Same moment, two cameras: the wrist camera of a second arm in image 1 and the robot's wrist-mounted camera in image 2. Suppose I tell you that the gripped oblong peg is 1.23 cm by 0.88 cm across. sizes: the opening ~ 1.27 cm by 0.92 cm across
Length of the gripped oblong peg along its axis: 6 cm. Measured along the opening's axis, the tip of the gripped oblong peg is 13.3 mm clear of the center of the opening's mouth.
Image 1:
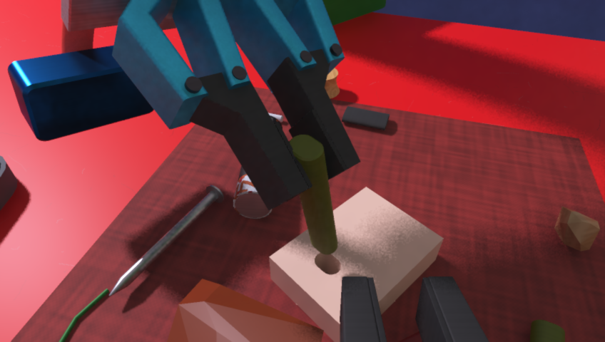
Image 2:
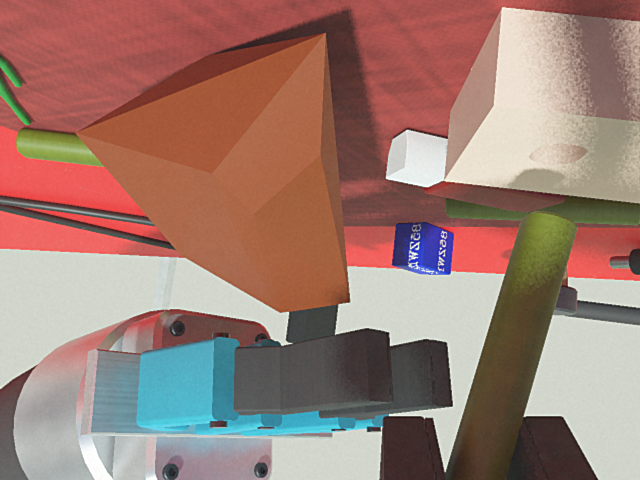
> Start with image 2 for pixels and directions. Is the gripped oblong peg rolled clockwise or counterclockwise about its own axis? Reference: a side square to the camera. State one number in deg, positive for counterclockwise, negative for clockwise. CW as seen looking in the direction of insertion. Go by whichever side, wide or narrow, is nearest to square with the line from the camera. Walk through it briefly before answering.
Across its tip, its midline runs from [529, 214] to [569, 227]
Square to the camera, that would run from [528, 215] to [571, 226]
So it's rolled about 15° clockwise
Final answer: -15
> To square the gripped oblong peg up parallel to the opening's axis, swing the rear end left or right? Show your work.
Tip at [549, 220]
30 mm back along its center line: [502, 379]
If it were straight, that would be at [538, 388]
The difference has a component of 35.9 px left
At about 6.01 px/mm, that's 35.9 / 6.01 = 6.0 mm
Its rear end leans asin(6.0 / 30) = 12° that way, so its tip points right
Final answer: right
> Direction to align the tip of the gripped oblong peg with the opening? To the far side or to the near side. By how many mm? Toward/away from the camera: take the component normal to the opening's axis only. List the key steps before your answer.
Image 2: tip at [549, 220], opening at [557, 154]
Image 1: tip at [324, 243], opening at [327, 263]
Let g be the gap along the axis, d the offset away from image 2's camera, and s the offset to the right in image 2
s ≈ -0.6 mm
In image 2 it looks 12.0 mm out along the axis: 0.95 g + 0.31 d = 12.0
In image 1 it looks -2.1 mm across the axis (right is positive): 0.92 d + 0.39 s = -2.1
Solving: g = 13.3 mm, d = -2.0 mm
Final answer: far side, 2.0 mm
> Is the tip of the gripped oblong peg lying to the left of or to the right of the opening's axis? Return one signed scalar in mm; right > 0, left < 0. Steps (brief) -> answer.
Tip at [549, 220], opening at [557, 154]
Gap along the axis ≈ 13.3 mm
Pushed straight in, it lands at [554, 151]
Its miss has a component of 3.4 px left
Scale that way ≈ 5.68 px/mm
Offset = 3.4 / 5.68 = 0.6 mm
Final answer: -0.6
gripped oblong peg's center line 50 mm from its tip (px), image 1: [309, 166]
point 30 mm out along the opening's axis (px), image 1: [331, 217]
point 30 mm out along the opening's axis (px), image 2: [546, 313]
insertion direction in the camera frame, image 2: [0.12, -0.98, 0.16]
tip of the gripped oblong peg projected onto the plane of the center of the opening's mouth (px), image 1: [323, 262]
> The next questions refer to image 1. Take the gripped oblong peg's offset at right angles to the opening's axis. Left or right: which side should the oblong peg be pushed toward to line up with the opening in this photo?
right
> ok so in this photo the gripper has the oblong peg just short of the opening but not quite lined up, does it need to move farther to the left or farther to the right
farther to the right
